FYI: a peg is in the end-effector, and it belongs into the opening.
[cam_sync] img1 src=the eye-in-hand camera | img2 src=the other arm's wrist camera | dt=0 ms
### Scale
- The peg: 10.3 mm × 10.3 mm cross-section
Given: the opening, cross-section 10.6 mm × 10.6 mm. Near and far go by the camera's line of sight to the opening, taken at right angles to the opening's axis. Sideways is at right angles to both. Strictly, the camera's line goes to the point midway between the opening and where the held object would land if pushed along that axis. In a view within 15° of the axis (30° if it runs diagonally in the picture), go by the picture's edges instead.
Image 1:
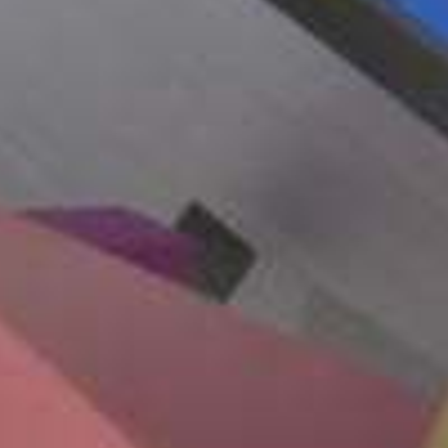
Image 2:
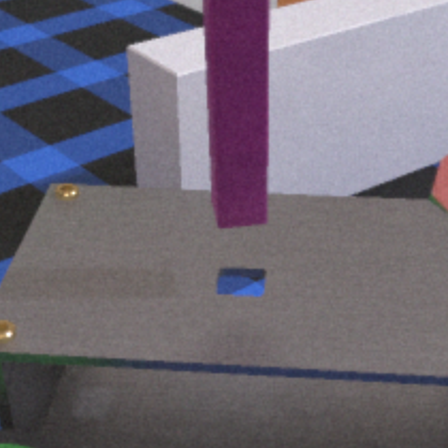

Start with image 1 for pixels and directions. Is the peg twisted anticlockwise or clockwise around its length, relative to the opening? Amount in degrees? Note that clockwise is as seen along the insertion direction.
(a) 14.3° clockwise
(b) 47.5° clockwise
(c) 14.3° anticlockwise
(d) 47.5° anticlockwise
c
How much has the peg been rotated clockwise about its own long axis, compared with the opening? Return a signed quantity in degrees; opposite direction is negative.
-14.3
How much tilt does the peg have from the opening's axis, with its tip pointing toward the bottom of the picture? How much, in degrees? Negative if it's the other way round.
4.2
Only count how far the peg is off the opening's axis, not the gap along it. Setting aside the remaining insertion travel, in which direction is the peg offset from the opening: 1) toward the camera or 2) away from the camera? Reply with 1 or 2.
1
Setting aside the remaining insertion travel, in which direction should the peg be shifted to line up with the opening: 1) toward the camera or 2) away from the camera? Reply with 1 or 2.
2
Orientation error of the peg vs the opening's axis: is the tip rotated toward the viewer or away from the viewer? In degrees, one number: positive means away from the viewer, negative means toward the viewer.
6.3
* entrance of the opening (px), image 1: [202, 261]
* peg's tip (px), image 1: [140, 266]
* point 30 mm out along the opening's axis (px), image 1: [75, 307]
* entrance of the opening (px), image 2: [240, 281]
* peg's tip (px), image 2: [239, 211]
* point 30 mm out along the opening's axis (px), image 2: [240, 156]
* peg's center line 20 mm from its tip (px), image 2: [237, 126]
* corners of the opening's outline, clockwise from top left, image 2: [219, 266], [266, 269], [263, 296], [214, 293]
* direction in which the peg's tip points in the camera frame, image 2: [0.01, 0.69, 0.72]
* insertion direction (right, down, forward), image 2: [0.00, 0.78, 0.62]
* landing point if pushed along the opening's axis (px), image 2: [239, 289]
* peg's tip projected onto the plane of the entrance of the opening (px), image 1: [216, 240]
